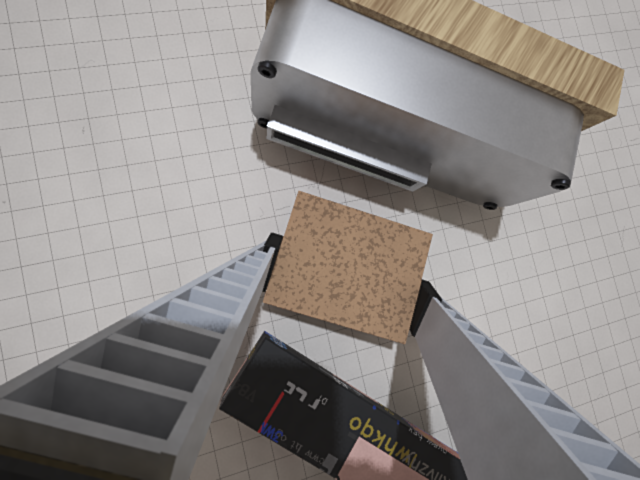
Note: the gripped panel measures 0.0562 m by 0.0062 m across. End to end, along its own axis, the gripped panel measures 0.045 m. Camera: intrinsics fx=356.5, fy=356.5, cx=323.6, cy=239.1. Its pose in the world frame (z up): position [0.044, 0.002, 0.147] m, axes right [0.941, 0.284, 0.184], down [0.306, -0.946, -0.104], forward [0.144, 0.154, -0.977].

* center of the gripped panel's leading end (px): [365, 213]
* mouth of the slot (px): [345, 161]
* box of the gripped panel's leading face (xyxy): [297, 190, 433, 236]
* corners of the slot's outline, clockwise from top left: [273, 130], [418, 183], [410, 188], [272, 138]
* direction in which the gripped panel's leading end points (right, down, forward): [0.28, -0.95, 0.15]
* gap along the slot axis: 15.0 mm
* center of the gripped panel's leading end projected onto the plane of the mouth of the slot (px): [374, 179]
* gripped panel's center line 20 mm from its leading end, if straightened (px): [351, 261]

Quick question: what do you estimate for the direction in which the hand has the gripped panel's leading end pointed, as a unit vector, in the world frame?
[0.00, 1.00, 0.00]

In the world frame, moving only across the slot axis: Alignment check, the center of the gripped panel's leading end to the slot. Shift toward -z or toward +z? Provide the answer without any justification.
+z

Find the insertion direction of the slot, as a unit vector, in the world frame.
[0.00, 1.00, 0.00]

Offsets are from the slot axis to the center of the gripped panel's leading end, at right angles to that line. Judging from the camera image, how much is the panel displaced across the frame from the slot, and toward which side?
13.0 mm toward the right

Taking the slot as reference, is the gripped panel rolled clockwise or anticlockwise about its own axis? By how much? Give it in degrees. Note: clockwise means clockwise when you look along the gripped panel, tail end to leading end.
3.4° anticlockwise

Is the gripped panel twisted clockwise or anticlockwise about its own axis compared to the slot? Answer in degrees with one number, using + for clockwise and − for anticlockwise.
-3.4

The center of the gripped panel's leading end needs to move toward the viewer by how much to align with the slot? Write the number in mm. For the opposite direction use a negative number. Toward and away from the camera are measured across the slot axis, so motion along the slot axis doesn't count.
10.3
